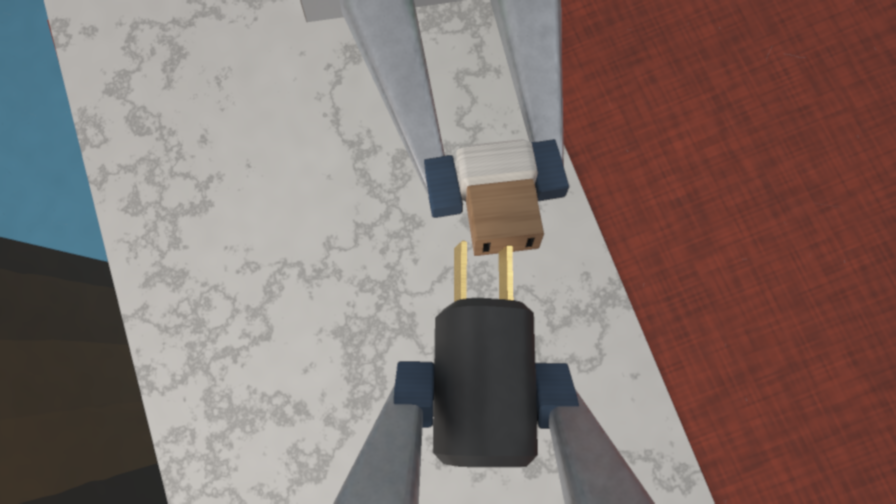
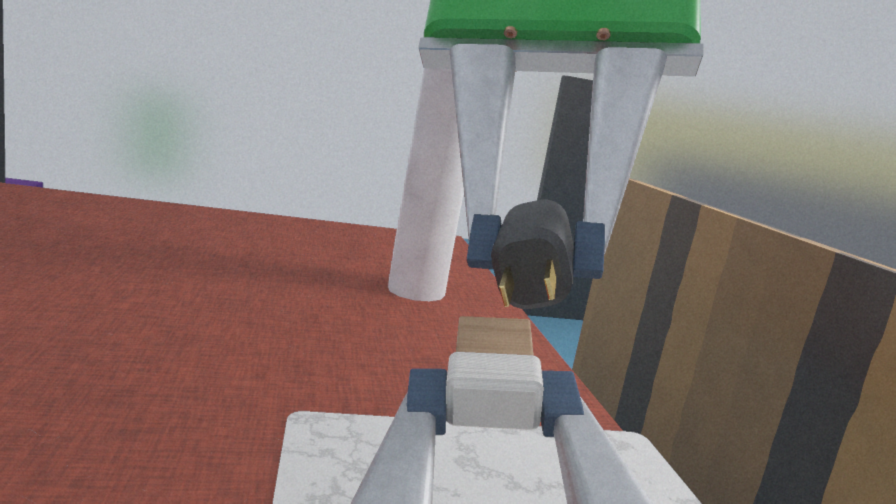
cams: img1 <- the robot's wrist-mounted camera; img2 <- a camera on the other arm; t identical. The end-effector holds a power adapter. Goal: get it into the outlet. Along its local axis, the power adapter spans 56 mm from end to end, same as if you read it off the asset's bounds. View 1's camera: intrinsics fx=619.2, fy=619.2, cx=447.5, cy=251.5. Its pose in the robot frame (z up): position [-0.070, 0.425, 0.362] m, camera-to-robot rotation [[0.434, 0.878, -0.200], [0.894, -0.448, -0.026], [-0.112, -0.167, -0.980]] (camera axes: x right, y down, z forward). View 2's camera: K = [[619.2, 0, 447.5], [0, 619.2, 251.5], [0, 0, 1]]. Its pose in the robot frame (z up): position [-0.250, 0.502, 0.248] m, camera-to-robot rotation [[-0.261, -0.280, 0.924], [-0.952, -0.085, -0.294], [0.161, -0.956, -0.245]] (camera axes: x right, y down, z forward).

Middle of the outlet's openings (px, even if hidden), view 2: (493, 335)

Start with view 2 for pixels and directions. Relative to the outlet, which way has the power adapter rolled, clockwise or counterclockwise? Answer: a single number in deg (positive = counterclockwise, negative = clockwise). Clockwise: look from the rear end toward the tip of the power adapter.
-16

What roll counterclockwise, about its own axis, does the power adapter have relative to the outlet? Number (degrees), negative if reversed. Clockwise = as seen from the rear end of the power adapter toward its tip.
-16

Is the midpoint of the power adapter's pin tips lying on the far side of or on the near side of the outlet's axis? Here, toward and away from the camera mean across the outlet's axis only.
Near side

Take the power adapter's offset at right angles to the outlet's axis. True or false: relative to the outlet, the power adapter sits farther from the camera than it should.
False
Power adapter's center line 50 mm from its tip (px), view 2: (537, 238)
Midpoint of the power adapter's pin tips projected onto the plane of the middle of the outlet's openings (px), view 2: (527, 300)

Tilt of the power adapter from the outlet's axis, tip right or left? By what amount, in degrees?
Left, 7°

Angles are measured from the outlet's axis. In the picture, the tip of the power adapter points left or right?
left
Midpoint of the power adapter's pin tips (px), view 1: (483, 245)
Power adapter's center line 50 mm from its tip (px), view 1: (484, 441)

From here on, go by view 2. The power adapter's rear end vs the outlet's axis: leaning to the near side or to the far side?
Far side

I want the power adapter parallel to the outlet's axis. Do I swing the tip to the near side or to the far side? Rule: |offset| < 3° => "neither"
Far side
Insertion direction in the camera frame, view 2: [-0.07, 0.43, -0.90]
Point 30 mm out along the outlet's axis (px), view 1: (526, 346)

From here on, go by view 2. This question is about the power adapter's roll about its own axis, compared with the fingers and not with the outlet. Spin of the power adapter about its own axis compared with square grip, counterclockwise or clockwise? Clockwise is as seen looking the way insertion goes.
Clockwise
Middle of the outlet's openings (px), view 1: (508, 244)
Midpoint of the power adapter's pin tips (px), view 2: (526, 293)
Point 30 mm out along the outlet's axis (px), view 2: (493, 284)
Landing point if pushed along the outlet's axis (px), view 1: (480, 231)

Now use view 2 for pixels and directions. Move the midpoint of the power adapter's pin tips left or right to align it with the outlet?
Left

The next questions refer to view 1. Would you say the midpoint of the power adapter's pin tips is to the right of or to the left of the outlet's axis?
Left
